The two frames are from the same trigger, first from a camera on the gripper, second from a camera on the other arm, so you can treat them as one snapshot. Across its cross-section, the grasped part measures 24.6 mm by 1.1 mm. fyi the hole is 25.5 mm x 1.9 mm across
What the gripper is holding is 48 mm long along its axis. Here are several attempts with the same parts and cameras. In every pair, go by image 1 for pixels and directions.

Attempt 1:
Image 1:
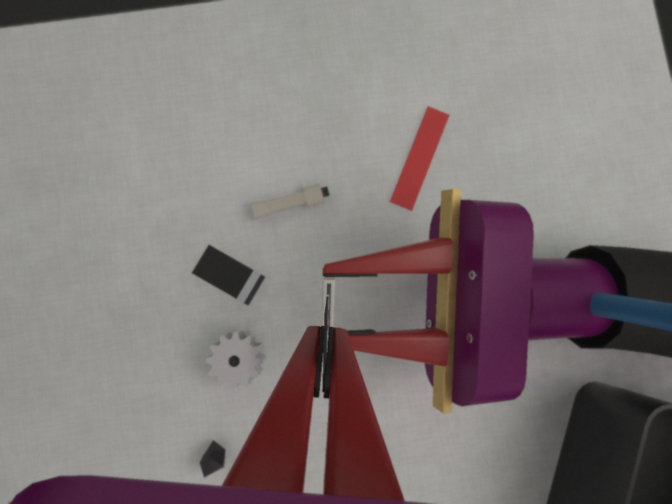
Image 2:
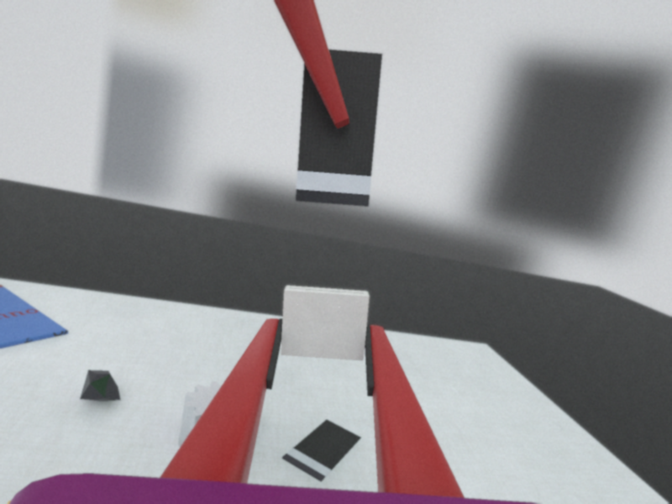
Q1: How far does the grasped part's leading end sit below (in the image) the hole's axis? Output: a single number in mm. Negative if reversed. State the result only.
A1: 0
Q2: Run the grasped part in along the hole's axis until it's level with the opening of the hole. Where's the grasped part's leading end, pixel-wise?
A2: (328, 310)

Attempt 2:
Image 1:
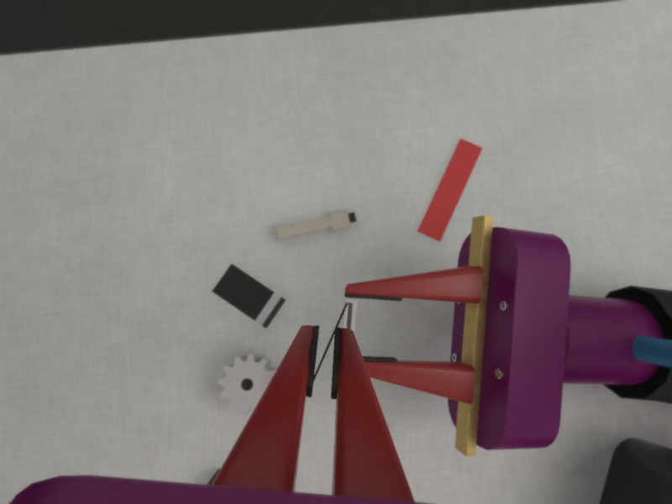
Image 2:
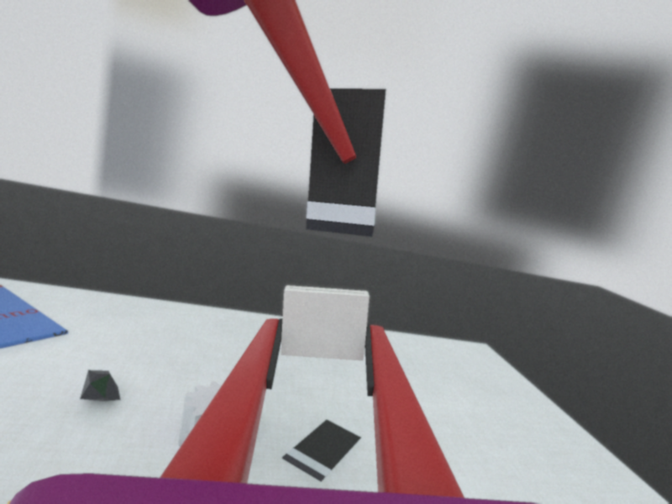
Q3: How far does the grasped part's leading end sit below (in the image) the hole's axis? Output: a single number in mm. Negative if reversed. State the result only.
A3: -3
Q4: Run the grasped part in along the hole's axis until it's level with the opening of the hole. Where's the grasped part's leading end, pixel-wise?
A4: (338, 323)

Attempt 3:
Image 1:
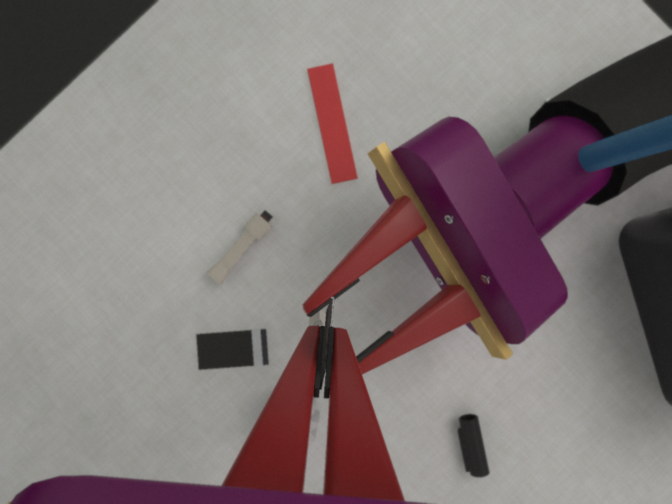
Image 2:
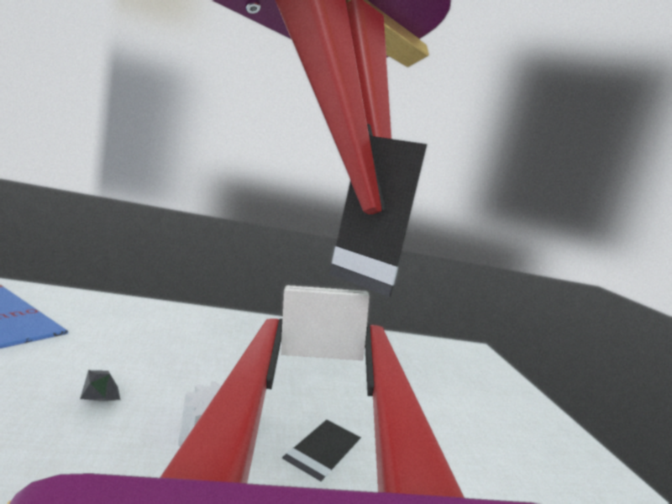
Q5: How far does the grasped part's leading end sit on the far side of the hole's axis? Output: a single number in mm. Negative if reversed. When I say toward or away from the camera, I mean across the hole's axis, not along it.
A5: -12
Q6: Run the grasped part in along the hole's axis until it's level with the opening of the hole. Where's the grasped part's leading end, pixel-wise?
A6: (330, 322)

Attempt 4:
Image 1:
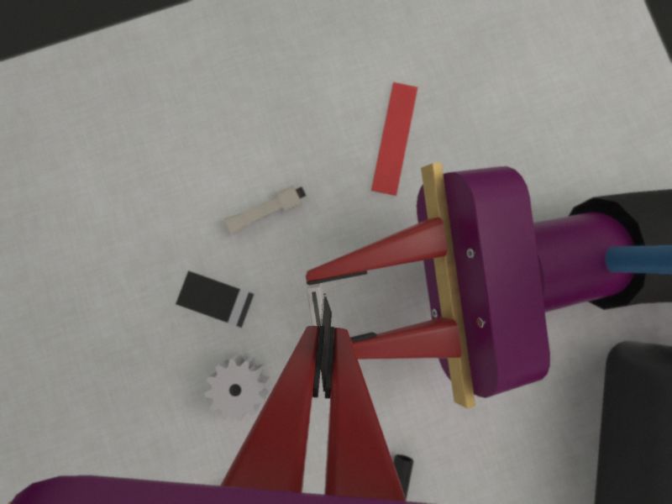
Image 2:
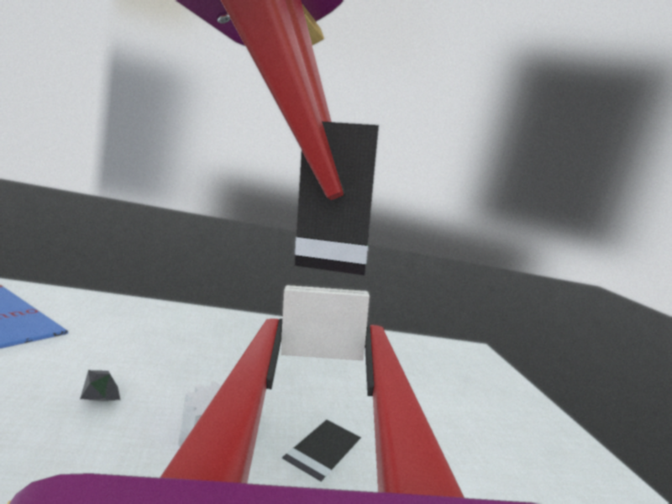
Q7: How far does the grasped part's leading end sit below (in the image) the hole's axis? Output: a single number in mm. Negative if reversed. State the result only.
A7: -1
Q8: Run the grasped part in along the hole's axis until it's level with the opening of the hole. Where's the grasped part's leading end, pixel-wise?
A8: (322, 319)
